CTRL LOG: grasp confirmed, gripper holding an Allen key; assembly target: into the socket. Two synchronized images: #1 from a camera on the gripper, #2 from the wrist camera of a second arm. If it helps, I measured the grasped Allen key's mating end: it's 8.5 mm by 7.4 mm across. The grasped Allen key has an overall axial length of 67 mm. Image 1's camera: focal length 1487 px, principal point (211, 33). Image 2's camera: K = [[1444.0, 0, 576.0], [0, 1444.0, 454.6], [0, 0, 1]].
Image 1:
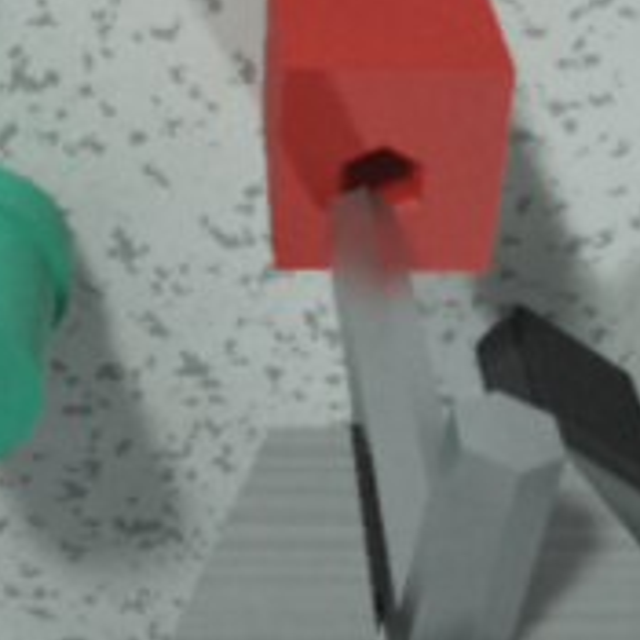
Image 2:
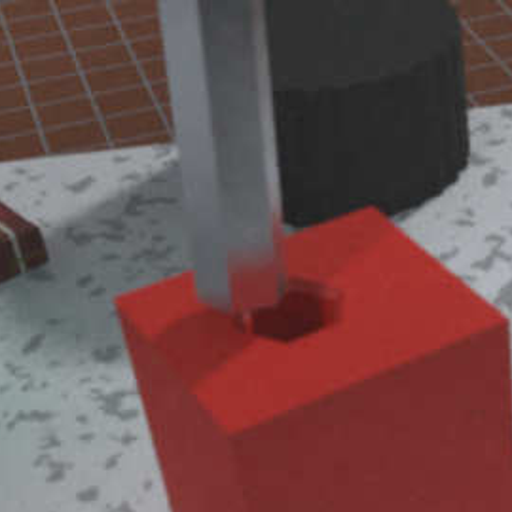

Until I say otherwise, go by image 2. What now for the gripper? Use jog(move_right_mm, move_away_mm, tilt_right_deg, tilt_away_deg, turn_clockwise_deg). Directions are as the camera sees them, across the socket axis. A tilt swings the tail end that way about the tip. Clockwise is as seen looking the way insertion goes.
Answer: jog(3.9, -1.2, -4, -2, -7)
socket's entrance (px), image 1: (380, 185)
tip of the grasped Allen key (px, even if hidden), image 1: (358, 215)
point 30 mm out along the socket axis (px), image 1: (415, 366)
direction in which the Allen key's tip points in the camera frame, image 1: [-0.01, -0.42, 0.91]
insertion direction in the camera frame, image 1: [-0.01, -0.50, 0.87]
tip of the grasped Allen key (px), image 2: (243, 295)
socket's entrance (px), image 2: (289, 309)
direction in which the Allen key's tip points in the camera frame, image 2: [-0.05, 0.80, 0.60]
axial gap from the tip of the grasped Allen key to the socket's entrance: 1.5 mm
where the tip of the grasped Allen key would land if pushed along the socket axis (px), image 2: (246, 309)
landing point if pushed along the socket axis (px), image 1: (357, 207)

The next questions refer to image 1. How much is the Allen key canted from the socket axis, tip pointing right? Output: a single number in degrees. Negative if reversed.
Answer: -1
